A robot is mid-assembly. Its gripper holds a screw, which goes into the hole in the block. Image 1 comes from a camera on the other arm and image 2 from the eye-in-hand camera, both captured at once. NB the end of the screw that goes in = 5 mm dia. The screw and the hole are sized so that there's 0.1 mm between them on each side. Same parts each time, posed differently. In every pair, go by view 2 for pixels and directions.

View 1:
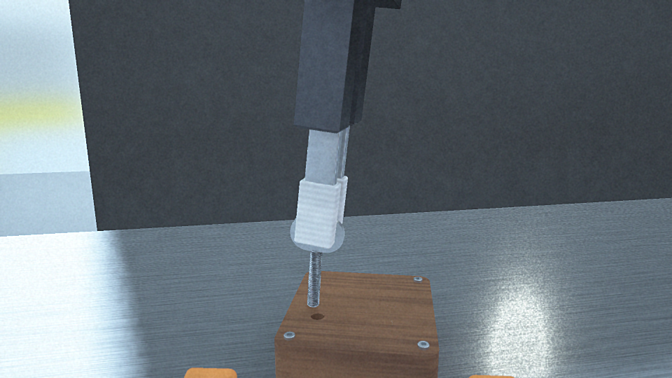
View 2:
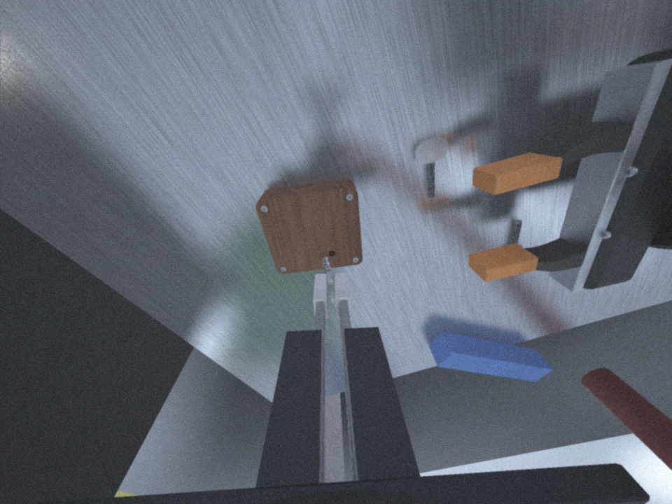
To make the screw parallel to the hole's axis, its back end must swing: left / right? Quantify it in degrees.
Left, 6°
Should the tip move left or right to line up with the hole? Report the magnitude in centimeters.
Right, 0.51 cm
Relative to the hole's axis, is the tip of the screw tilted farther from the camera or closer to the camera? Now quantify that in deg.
Farther, 6°
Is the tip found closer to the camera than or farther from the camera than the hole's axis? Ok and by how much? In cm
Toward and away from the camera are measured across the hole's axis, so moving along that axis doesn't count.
Farther, 0.34 cm
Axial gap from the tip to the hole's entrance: 0.22 cm

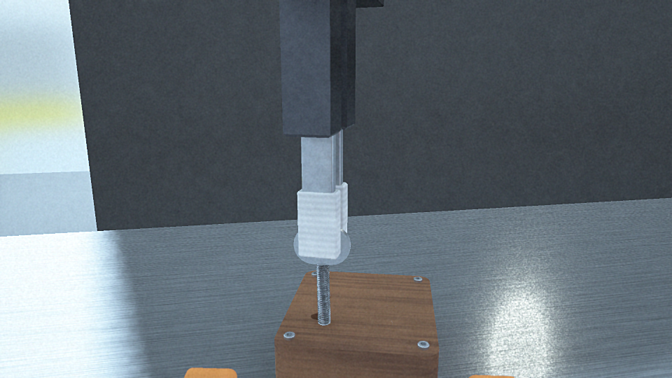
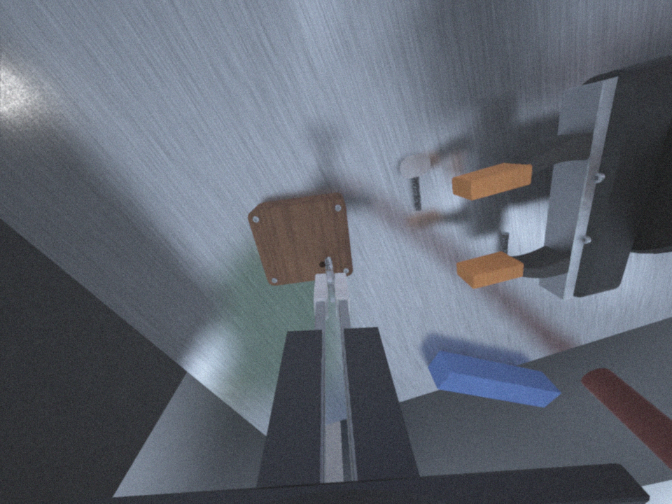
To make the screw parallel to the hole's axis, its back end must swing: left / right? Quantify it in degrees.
Left, 2°
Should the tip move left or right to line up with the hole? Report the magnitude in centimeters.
Left, 0.42 cm
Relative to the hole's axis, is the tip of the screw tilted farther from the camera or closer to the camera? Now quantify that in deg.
0°
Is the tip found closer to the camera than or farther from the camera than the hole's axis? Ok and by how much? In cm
Closer, 0.42 cm
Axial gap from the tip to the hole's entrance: 0.02 cm

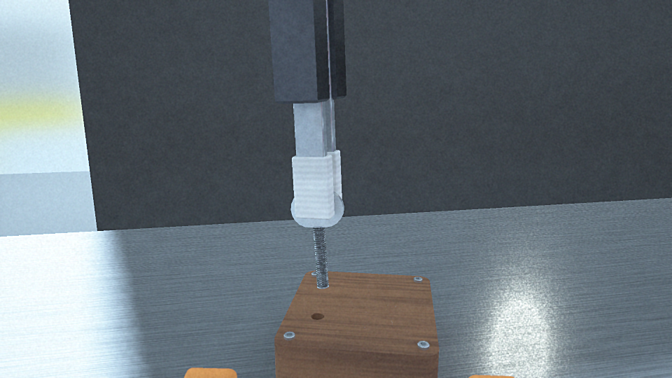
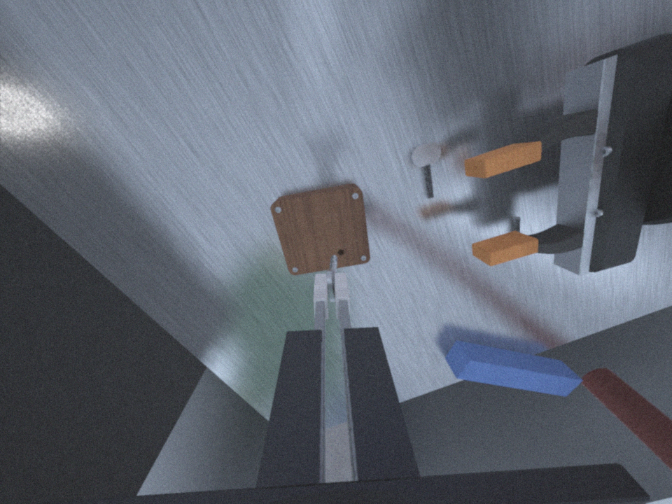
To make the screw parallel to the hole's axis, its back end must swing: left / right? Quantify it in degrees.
Right, 5°
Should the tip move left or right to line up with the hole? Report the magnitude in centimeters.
Right, 0.57 cm
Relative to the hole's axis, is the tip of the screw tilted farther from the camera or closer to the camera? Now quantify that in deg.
Closer, 5°
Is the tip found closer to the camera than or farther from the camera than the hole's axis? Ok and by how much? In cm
Closer, 0.10 cm
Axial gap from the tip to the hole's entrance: 1.01 cm
